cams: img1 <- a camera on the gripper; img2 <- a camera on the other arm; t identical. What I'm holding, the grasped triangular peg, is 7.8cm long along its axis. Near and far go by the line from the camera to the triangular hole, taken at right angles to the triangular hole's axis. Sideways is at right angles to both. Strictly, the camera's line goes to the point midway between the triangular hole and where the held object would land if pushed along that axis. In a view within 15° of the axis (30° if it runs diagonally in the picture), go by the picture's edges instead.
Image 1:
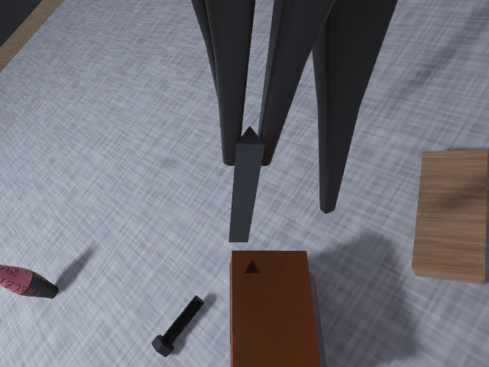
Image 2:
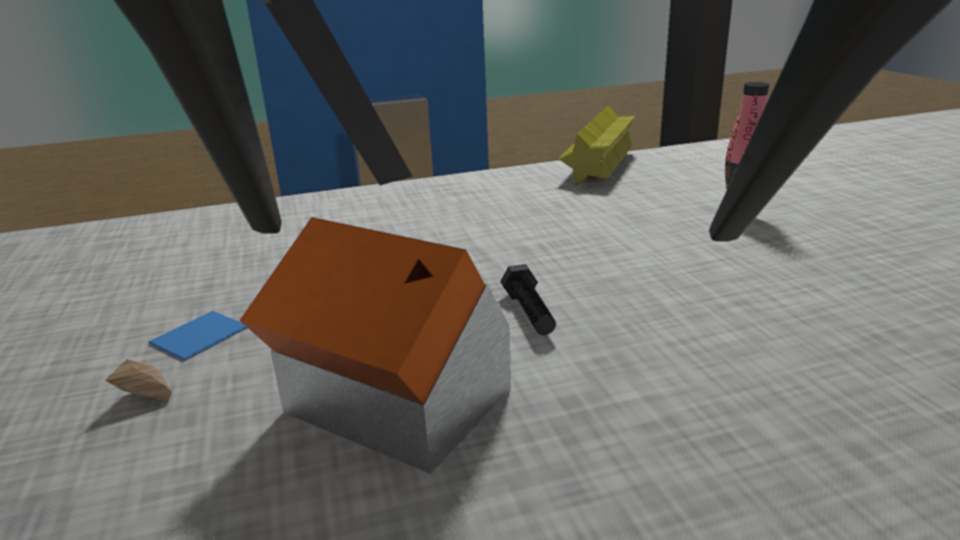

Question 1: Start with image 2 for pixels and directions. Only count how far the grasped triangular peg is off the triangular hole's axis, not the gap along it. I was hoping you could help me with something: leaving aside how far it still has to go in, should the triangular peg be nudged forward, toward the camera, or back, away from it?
forward
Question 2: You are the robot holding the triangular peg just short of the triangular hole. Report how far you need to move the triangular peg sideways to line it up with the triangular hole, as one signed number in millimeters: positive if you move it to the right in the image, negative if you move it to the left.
-10 mm
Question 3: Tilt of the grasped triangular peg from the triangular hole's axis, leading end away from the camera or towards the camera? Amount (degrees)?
0°
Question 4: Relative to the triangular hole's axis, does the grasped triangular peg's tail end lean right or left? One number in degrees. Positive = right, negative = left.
0
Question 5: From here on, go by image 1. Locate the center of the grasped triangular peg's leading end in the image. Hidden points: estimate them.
(238, 237)
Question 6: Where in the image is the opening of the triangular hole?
(252, 268)
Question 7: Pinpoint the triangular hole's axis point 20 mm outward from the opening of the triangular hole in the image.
(255, 254)
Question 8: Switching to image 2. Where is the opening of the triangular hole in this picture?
(418, 272)
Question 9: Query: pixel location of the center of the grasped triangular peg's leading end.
(396, 174)
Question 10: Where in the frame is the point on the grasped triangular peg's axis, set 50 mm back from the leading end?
(307, 23)
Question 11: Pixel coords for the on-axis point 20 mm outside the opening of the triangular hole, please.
(393, 234)
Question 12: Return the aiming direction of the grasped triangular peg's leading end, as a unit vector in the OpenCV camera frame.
[0.31, 0.57, 0.76]
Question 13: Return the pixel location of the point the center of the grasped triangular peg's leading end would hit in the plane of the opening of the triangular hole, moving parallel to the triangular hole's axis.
(440, 248)
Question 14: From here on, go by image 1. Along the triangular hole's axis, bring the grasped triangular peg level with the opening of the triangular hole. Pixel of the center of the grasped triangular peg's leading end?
(235, 263)
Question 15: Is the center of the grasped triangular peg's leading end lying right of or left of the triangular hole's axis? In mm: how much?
Left, 11 mm
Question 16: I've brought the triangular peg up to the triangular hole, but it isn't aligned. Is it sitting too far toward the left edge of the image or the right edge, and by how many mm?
The left edge, 11 mm
